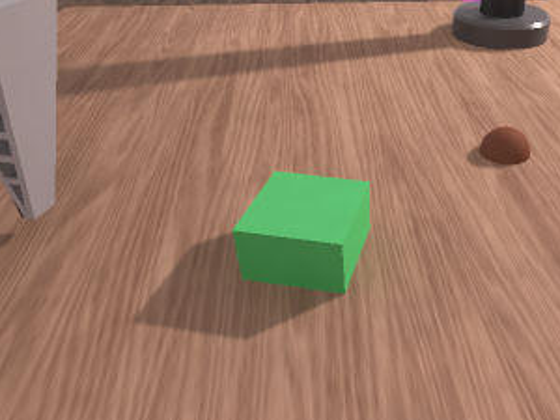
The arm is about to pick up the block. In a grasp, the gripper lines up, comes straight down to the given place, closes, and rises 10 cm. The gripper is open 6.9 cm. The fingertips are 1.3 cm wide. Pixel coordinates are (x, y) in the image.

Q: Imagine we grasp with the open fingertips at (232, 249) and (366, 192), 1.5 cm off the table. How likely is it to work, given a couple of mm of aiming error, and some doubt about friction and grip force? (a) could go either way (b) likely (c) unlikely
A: a
